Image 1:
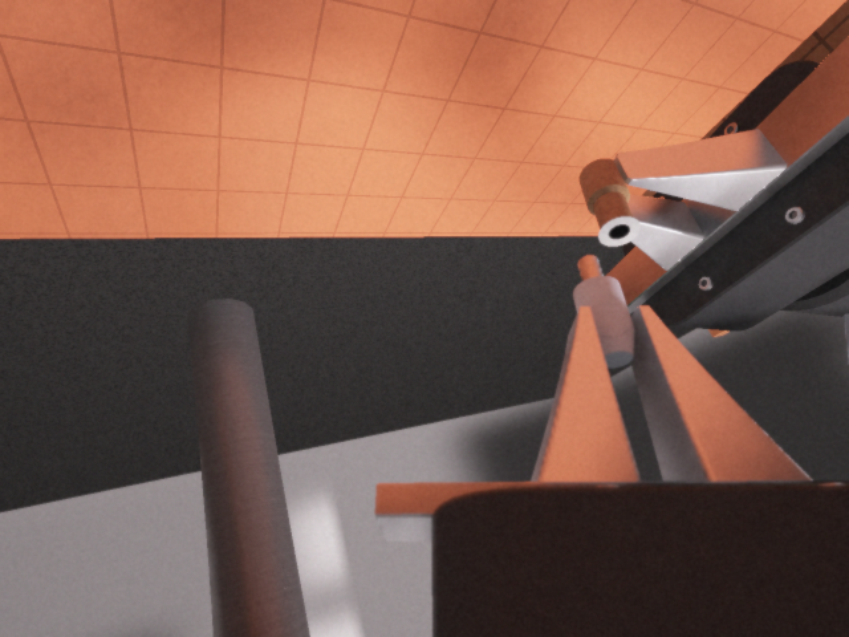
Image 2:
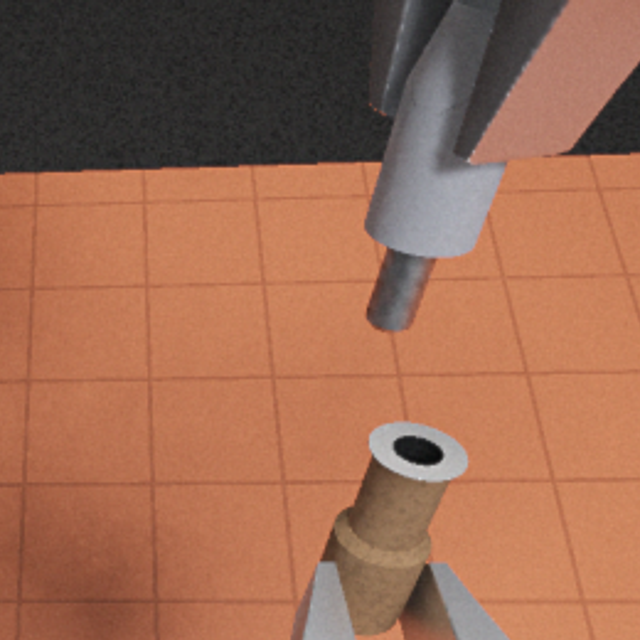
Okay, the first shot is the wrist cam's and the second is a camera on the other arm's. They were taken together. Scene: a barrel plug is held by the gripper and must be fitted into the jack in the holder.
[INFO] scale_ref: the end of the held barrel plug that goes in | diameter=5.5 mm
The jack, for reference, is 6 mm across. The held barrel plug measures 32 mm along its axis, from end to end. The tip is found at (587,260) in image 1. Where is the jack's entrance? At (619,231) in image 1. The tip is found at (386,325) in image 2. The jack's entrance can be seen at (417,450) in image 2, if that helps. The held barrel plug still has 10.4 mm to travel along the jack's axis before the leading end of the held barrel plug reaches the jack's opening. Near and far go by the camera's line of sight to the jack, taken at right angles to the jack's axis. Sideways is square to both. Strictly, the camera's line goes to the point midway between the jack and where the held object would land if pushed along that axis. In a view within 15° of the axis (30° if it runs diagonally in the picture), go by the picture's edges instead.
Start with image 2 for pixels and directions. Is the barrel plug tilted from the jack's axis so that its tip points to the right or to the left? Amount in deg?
Left, 0.1°
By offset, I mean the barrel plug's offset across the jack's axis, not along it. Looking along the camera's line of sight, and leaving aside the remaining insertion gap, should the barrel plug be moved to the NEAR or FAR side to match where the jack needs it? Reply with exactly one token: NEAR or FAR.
NEAR
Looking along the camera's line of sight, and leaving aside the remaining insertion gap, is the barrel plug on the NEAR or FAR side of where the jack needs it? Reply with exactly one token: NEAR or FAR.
FAR
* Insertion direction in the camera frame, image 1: [0.00, -0.81, 0.59]
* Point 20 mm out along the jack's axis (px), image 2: (484,292)
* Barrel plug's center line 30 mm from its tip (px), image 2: (489,32)
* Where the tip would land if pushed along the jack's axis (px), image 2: (360,400)
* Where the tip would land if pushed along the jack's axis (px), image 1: (579,233)
